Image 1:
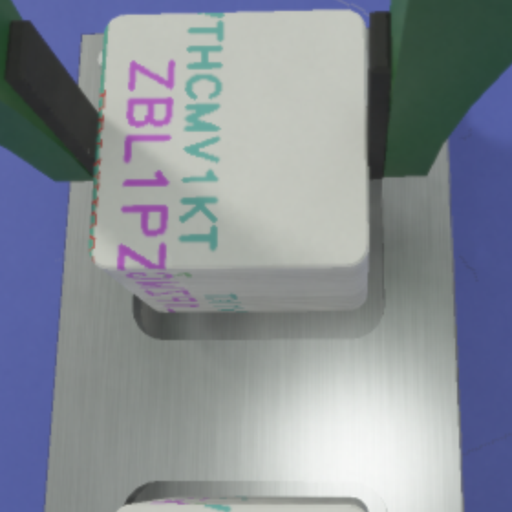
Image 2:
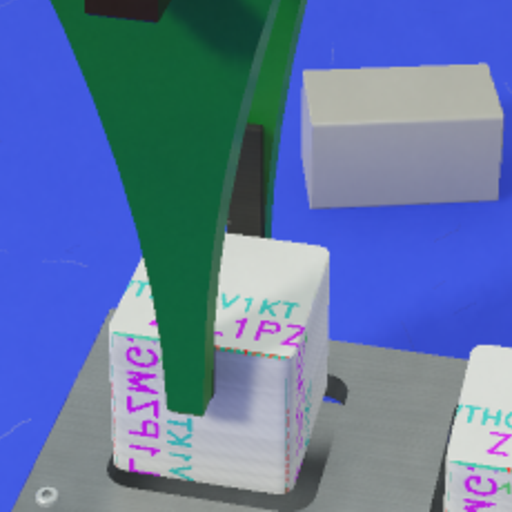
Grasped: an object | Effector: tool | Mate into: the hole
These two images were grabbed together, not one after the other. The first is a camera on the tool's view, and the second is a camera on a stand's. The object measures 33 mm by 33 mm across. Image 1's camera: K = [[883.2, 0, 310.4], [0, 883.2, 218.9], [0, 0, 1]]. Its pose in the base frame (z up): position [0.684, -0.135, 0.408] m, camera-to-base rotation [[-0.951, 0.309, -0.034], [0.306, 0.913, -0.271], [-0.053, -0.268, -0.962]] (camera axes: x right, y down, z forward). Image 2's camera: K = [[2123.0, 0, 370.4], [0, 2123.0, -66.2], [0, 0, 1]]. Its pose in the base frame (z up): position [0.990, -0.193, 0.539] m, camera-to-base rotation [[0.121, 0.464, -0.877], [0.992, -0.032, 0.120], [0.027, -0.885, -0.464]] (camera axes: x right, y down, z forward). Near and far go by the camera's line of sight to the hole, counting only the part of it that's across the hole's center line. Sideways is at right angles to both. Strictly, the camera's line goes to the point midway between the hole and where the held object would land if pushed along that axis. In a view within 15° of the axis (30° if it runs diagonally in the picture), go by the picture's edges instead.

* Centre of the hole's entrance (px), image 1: [259, 216]
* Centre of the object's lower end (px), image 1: [258, 205]
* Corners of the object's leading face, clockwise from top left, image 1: [157, 108], [364, 104], [367, 311], [146, 312]
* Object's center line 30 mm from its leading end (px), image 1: [231, 135]
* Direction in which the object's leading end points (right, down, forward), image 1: [0.05, 0.27, 0.96]
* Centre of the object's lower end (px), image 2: [223, 422]
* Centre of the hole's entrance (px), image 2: [230, 428]
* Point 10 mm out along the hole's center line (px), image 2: [230, 385]
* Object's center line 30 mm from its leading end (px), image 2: [222, 290]
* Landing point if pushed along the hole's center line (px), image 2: [223, 427]
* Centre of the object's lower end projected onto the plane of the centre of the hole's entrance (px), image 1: [259, 207]

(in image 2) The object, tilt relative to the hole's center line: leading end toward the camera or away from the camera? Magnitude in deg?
0 degrees

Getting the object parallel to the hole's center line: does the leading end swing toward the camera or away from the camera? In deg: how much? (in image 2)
0 degrees

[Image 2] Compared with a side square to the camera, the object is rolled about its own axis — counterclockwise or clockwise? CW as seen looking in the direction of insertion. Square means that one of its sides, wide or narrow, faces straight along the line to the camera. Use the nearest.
Clockwise

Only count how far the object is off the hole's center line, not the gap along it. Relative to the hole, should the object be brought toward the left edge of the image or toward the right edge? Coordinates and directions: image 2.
It should be brought toward the right edge.

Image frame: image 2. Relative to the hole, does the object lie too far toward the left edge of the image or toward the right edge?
It lies too far toward the left edge.
